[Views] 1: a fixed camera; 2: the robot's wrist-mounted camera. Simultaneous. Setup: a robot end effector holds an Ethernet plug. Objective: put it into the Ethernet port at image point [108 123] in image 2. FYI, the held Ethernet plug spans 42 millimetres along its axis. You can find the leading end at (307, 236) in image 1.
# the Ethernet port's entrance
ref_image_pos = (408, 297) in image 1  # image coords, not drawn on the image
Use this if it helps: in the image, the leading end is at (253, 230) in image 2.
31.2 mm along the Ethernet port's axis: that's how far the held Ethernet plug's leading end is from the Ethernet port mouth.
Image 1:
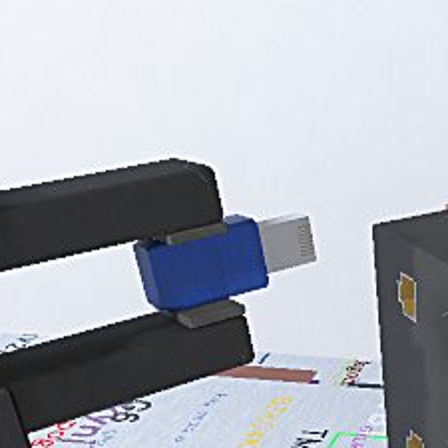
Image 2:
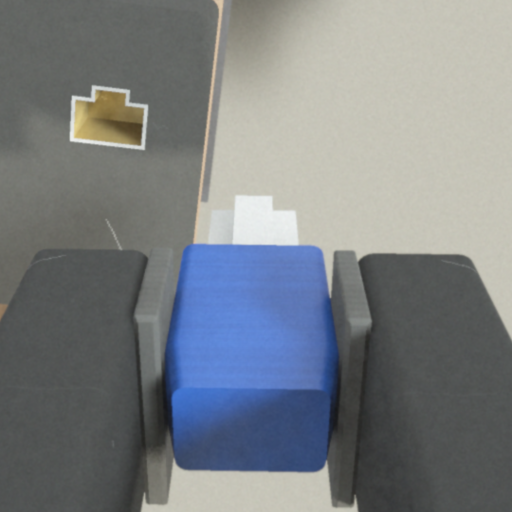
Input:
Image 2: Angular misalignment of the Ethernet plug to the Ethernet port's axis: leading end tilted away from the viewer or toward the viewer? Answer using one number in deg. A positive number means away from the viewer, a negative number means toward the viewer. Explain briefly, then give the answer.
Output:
Leading end at (253, 230)
30 mm back along its center line: (251, 354)
If it were straight, that would be at (260, 336)
The difference has a component of 19.3 px away from the viewer
At about 8.2 px/mm, that's 19.3 / 8.2 = 2.4 mm
Its tail end leans asin(2.4 / 30) = 5° that way, so its leading end points toward the viewer
Answer: -5

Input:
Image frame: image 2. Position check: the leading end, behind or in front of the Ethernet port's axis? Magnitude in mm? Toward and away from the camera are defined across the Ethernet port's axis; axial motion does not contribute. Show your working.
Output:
Image 2: leading end at (253, 230), Ethernet port at (108, 123)
Image 1: leading end at (307, 236), Ethernet port at (408, 297)
Let g be the gap along the axis, d the offset away from image 2's camera, and s the offset to the right in image 2
s ≈ 25.5 mm
In image 2 it looks 3.0 mm out along the axis: 0.29 g + 0.91 d - 0.3 s = 3.0
In image 1 it looks 21.5 mm out along the axis: 0.9 g - 0.38 d - 0.23 s = 21.5
Solving: g = 31.2 mm, d = 1.8 mm
Answer: Behind, 1.8 mm

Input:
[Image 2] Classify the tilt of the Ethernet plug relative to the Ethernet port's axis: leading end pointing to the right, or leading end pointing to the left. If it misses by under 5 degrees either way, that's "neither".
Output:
neither

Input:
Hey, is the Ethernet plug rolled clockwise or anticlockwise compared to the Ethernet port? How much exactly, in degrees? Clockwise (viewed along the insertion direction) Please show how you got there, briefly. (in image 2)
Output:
Across its leading end, its midline runs from (212, 230) to (294, 231)
Matched to the Ethernet port, that would run from (212, 225) to (293, 235)
So it's rolled about 7° anticlockwise
Answer: Anticlockwise, 7 degrees

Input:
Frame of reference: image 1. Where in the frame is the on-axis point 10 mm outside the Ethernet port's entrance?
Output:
(378, 304)

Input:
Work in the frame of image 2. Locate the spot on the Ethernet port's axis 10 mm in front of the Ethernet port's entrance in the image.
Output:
(99, 138)

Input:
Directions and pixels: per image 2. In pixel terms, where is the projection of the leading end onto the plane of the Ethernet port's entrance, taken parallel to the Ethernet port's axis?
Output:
(248, 164)

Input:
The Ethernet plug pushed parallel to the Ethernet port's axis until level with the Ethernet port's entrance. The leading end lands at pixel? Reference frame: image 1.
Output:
(412, 215)

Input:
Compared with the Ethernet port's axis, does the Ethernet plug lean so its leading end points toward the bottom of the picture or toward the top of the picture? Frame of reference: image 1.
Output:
Up

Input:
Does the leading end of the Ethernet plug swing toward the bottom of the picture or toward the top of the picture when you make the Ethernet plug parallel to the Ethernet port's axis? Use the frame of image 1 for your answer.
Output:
Down
